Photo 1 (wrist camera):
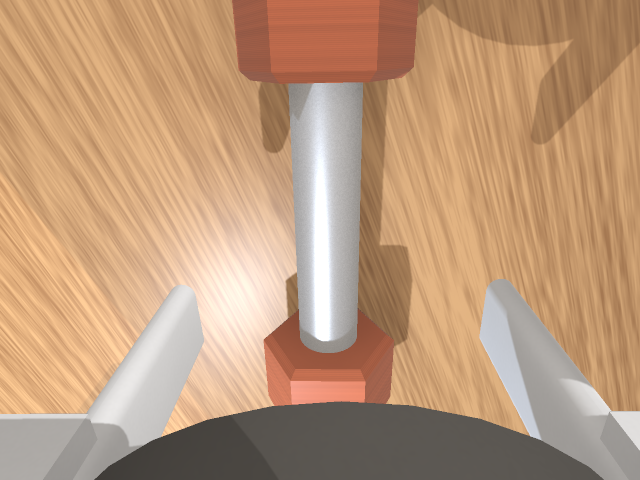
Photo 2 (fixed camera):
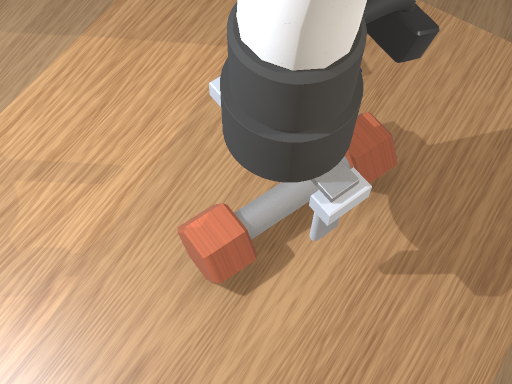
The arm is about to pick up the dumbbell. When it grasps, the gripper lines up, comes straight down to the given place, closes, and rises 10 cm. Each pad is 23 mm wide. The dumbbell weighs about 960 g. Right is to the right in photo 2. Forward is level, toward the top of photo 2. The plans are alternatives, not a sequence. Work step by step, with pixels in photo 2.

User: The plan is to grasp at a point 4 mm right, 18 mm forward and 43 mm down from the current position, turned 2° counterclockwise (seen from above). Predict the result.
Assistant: Open fingertips: (249, 153) and (319, 227)
Their height above the table: 20 mm
Way in: clear.
The fingers overlap it by 17 mm from their tips.
Width at the pads: 23 mm
Once gripped, the pads press on it head-on.
Weight: about 960 g
Center of mass: (290, 194), 1 mm horizontally from the middle of where it's gripped
The pads can hold that.
Answer: It's held firmly, and lifts cleanly.

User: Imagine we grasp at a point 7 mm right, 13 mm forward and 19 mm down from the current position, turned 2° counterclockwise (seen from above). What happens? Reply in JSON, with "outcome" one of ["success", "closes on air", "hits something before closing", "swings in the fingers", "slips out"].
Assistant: Open fingertips: (254, 143) and (328, 220)
Their height above the table: 43 mm
Way in: clear.
Between the pads: nothing. They close 7 mm short of it.
Answer: {"outcome": "closes on air"}

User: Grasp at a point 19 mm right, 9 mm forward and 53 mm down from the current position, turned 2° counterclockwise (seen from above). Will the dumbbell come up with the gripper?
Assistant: Open fingertips: (268, 169) and (339, 243)
Their height above the table: 10 mm
Way in: clear.
The fingers overlap it by 26 mm from their tips.
Width at the pads: 24 mm
Once gripped, the pads press on it head-on.
Weight: about 960 g
Center of mass: (290, 194), 7 mm horizontally from the middle of where it's gripped
The pads can hold that.
Answer: Yes.

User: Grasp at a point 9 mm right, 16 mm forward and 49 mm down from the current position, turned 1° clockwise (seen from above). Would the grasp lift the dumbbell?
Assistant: Open fingertips: (259, 157) and (324, 234)
Their height above the table: 14 mm
Way in: clear.
The fingers overlap it by 22 mm from their tips.
Width at the pads: 23 mm
Once gripped, the pads press on it head-on.
Weight: about 960 g
Center of mass: (290, 194), 4 mm horizontally from the middle of where it's gripped
The pads can hold that.
Answer: Yes

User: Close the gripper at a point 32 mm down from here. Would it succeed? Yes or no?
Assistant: Open fingertips: (246, 165) and (316, 244)
Their height above the table: 30 mm
Way in: clear.
The fingers overlap it by 6 mm from their tips.
They meet a corner or a slope.
That's too steep for friction to hold.
Answer: No
